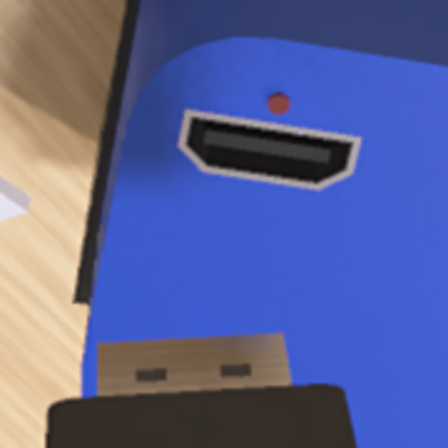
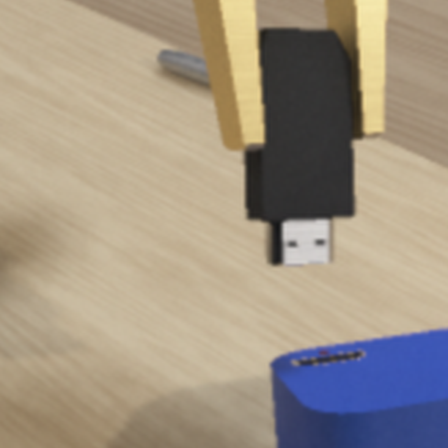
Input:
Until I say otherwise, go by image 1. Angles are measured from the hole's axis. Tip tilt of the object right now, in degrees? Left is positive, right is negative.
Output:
+5°
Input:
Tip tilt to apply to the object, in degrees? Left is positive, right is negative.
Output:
-5°
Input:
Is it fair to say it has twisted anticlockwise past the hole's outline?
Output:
Yes
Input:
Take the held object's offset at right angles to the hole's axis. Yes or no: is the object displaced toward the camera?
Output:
No
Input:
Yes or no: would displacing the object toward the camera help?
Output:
Yes
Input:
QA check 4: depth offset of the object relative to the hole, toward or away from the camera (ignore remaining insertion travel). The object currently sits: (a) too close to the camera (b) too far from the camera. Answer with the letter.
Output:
b
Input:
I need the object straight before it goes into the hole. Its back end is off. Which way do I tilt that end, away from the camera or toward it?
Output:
Away from the camera.
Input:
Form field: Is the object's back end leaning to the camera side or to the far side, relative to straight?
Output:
The back end leans 5° to the camera side.
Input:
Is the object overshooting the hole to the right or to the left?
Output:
left
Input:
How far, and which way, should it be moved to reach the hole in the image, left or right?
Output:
6.0 mm right
